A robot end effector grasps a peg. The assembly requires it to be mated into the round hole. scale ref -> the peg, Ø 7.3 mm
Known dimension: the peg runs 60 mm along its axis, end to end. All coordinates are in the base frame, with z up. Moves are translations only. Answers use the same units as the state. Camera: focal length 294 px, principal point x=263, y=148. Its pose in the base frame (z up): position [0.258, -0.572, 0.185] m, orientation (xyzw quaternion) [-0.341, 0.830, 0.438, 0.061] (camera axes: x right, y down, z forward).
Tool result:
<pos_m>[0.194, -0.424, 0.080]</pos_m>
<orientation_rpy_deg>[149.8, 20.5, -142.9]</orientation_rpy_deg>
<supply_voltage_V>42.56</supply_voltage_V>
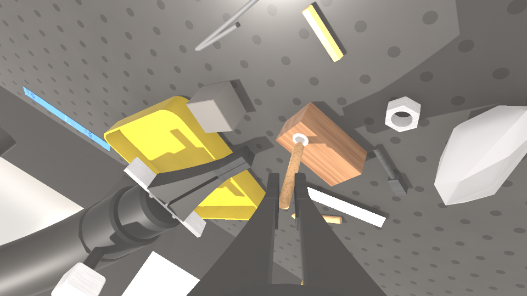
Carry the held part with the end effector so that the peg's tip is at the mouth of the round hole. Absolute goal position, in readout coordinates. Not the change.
[0.195, -0.424, 0.078]
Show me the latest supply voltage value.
42.56 V
